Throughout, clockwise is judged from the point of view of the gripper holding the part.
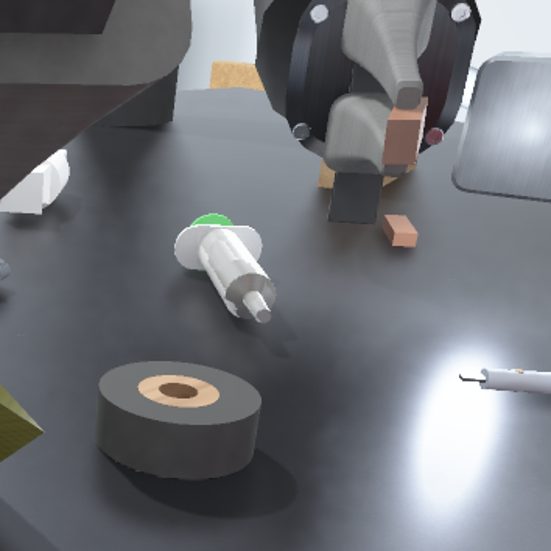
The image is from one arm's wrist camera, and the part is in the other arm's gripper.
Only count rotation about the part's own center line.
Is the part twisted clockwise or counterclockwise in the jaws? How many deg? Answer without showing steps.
Clockwise, 3 deg
